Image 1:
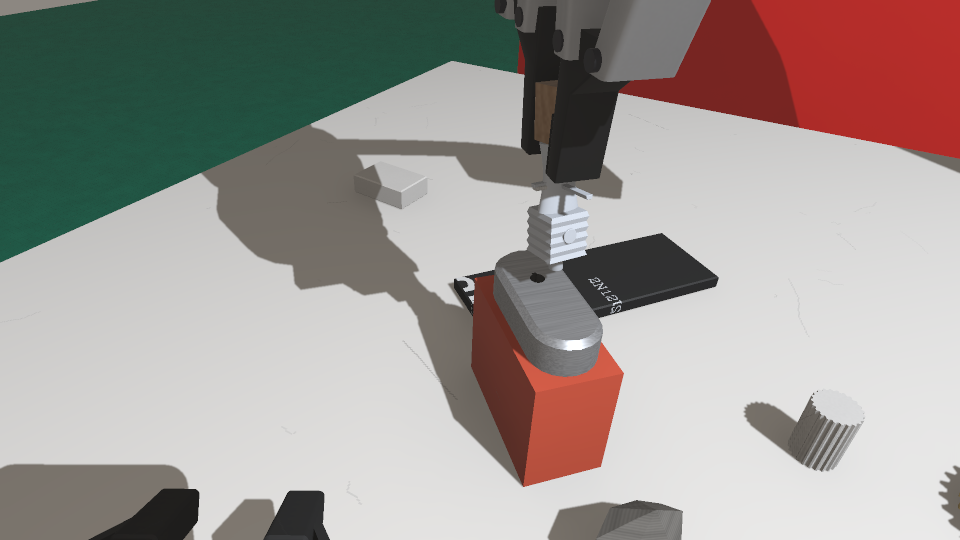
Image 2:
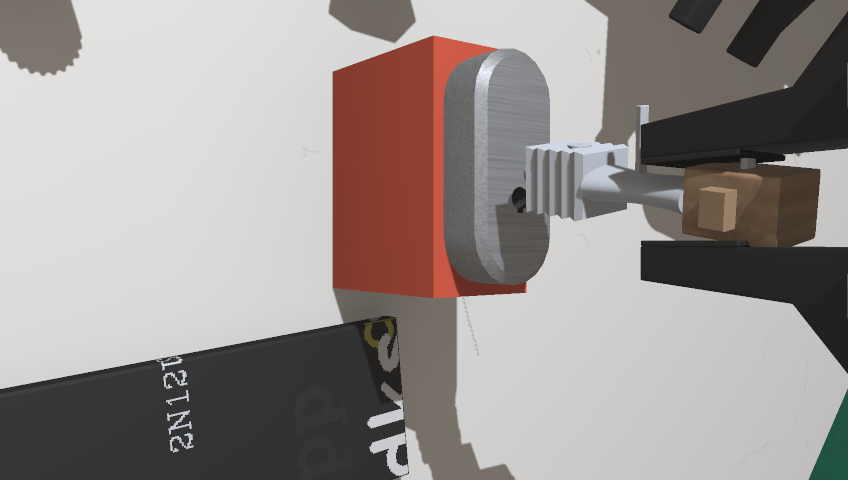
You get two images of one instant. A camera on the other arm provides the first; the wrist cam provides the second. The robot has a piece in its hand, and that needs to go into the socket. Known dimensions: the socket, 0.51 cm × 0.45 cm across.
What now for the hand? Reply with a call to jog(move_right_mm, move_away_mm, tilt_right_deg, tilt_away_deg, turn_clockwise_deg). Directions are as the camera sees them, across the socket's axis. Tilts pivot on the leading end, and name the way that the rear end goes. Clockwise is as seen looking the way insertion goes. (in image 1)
jog(-4.8, 2.5, 5, -9, 10)
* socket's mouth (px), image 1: (537, 278)
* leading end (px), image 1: (555, 268)
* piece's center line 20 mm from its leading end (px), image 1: (558, 200)
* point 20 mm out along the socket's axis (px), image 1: (544, 219)
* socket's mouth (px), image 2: (520, 198)
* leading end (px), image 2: (530, 172)
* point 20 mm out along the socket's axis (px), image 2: (600, 193)
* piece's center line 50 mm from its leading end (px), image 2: (795, 209)
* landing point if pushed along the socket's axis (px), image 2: (508, 174)
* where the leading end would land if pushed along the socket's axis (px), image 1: (553, 285)
